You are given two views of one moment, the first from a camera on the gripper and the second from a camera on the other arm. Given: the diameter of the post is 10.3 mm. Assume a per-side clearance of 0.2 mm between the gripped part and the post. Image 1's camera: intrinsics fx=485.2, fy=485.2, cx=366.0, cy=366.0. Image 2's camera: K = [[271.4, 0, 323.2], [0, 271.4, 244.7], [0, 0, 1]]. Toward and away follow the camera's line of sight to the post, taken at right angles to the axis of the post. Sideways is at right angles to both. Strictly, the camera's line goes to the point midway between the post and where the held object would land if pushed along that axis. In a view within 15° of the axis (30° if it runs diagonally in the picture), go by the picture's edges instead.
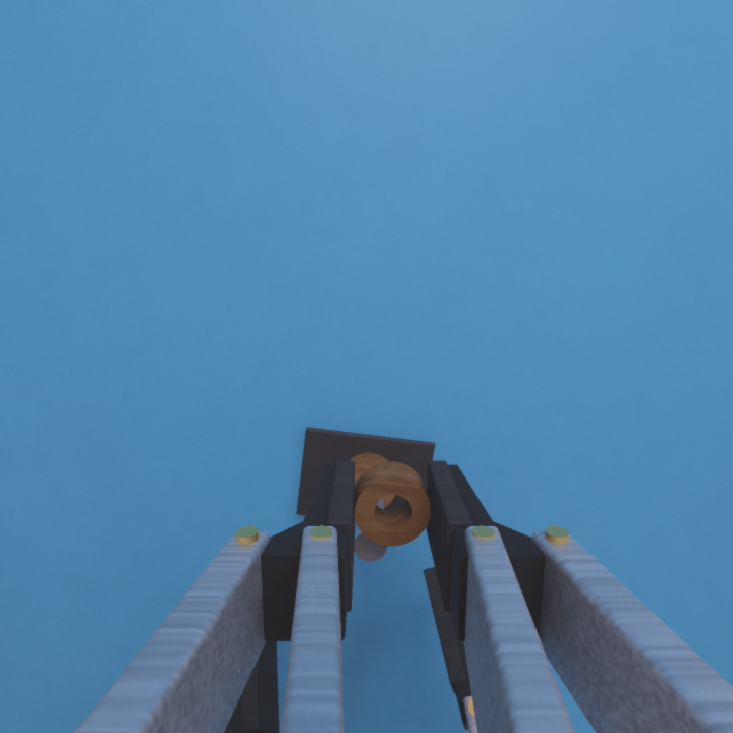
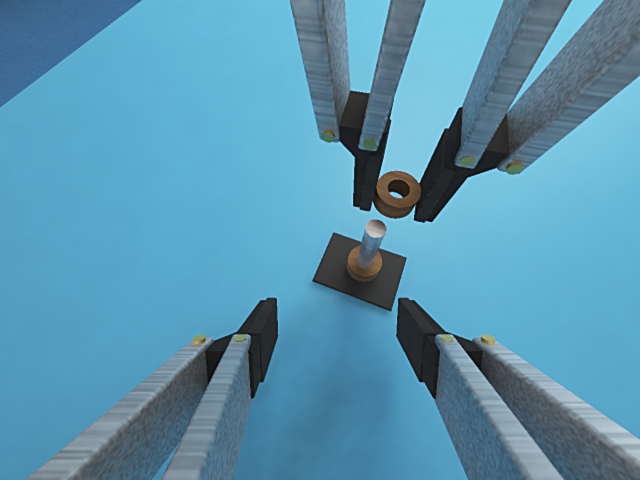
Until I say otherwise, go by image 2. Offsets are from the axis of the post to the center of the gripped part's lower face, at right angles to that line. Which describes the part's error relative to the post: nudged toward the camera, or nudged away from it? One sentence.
It's nudged away from the camera.

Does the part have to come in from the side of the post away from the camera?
Yes

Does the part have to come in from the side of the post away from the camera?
Yes

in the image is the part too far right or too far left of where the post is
too far right
